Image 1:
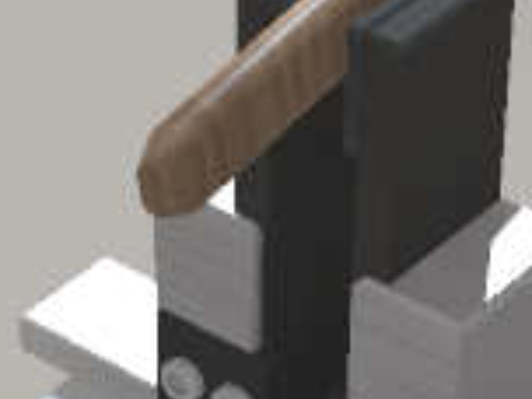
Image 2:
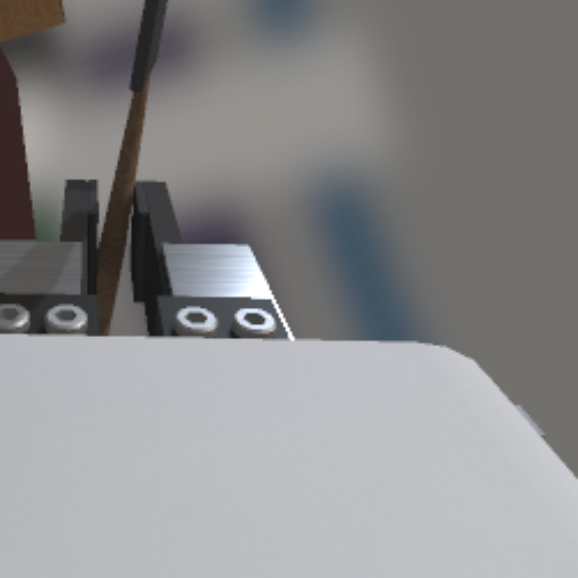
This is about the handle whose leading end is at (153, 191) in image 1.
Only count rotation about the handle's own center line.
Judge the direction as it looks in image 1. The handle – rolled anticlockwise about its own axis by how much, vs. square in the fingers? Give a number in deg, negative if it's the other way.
10

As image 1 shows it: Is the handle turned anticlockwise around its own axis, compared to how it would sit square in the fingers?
Yes

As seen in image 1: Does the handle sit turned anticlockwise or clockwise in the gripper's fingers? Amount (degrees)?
10 degrees anticlockwise

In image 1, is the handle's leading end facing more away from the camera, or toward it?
Toward
